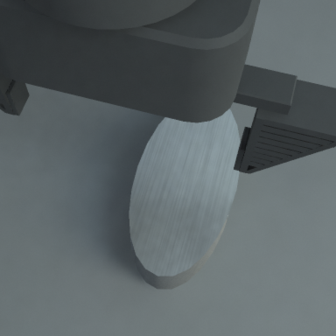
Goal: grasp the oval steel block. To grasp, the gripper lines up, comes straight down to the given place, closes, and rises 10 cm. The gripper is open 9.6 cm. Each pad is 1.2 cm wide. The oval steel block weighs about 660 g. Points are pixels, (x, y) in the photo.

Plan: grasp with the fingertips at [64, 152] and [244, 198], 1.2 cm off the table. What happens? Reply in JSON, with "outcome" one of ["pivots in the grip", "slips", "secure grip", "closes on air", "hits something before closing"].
{"outcome": "secure grip"}
